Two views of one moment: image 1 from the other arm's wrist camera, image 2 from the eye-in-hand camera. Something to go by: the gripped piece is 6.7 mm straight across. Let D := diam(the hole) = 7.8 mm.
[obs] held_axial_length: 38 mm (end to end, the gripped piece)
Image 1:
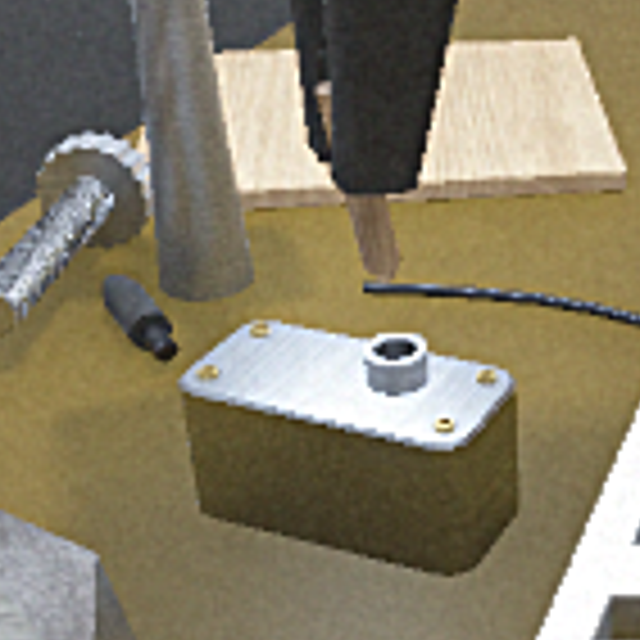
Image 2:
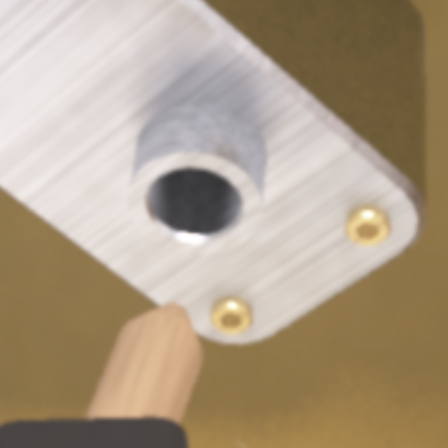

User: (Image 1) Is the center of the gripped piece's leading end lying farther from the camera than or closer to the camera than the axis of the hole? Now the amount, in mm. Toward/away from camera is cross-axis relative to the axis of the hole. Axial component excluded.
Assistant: 0.6 mm farther

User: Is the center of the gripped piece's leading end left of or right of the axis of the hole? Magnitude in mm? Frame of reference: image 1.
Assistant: 0.4 mm left

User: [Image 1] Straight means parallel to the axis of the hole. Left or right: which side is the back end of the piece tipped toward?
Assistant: Left

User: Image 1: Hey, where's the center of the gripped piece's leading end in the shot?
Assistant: (387, 281)

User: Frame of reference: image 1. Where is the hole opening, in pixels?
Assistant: (395, 348)

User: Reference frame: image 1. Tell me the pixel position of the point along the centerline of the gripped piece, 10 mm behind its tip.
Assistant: (374, 232)

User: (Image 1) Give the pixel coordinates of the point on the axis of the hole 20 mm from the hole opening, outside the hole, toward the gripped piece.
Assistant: (387, 249)

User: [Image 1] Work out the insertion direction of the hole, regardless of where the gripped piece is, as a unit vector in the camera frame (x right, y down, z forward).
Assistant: [-0.01, 0.88, 0.48]

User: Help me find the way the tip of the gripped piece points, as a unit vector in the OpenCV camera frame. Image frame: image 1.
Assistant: [0.15, 0.84, 0.53]

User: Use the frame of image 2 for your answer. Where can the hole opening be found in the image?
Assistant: (194, 204)

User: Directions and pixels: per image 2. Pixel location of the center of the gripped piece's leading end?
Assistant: (174, 312)

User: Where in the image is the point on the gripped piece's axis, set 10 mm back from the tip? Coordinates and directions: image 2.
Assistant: (139, 403)

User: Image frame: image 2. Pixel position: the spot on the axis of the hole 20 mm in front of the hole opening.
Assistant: (169, 378)

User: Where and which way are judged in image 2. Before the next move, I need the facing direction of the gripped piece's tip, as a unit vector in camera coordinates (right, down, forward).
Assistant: [0.26, -0.66, 0.71]

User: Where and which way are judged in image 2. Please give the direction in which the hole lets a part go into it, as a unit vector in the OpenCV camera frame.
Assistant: [0.10, -0.68, 0.73]

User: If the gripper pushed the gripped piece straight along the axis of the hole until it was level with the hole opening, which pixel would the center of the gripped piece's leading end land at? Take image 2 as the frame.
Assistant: (191, 198)

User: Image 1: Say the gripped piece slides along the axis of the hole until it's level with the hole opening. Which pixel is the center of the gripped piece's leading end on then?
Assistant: (392, 347)
